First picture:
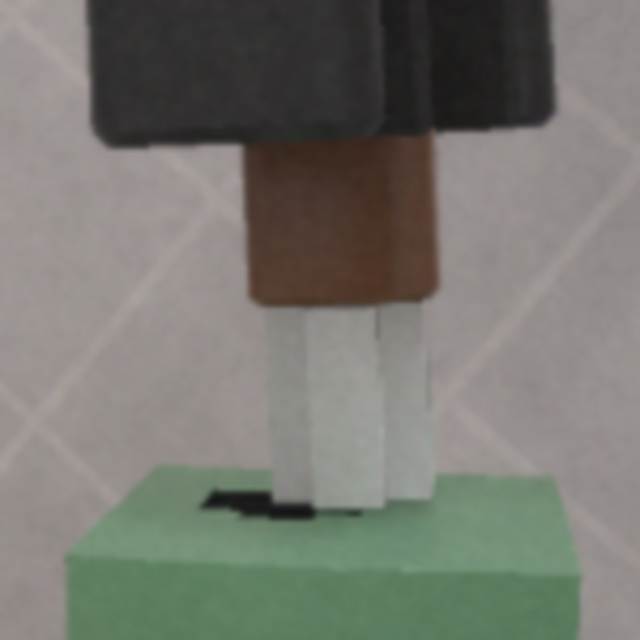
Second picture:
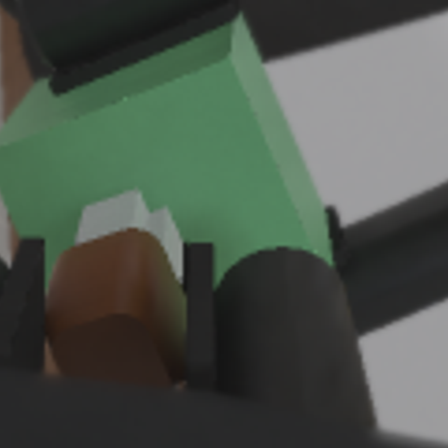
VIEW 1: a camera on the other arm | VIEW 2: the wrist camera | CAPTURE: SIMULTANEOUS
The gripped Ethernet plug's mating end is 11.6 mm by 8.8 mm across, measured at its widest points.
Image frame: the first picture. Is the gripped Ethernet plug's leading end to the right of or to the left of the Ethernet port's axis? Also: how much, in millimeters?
right, 5.4 mm
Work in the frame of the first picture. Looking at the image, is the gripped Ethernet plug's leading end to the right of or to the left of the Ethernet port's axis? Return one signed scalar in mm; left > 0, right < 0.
-5.4
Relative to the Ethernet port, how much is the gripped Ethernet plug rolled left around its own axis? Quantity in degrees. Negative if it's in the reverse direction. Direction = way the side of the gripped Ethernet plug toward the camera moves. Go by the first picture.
1
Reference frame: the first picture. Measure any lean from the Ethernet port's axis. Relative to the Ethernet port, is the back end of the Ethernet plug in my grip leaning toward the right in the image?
No
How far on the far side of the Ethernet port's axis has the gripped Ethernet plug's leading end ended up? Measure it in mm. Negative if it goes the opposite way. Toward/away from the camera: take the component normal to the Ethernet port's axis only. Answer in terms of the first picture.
-0.3
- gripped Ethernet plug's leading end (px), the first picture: (356, 493)
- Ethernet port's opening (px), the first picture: (284, 502)
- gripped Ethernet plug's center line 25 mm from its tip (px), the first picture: (340, 162)
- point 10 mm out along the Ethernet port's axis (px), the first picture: (285, 372)
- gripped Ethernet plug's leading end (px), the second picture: (130, 240)
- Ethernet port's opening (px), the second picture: (150, 278)
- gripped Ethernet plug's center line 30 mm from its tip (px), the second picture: (113, 356)
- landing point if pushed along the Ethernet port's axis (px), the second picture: (130, 238)
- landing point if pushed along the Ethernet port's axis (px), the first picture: (356, 504)
